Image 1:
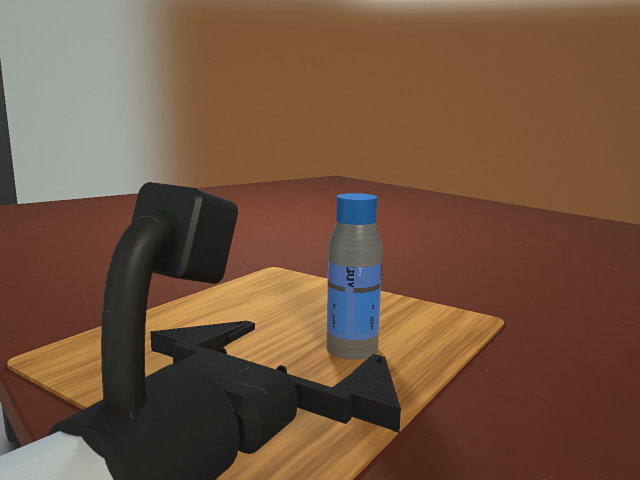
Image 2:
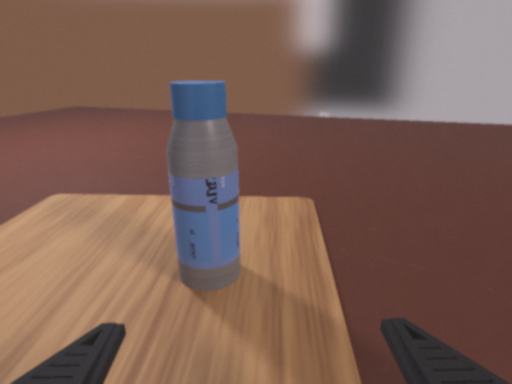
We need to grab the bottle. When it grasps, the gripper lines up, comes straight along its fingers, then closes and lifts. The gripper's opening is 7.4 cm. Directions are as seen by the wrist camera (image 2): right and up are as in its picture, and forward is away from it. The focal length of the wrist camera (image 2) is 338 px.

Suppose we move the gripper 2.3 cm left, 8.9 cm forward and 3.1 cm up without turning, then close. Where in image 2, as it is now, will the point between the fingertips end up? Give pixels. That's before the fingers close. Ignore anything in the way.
(212, 206)

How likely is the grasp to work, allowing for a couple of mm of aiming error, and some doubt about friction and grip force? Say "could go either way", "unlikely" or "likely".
could go either way

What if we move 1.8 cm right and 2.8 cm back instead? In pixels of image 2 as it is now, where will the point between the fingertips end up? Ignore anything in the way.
(340, 379)

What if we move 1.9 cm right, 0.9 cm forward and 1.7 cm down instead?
(315, 369)
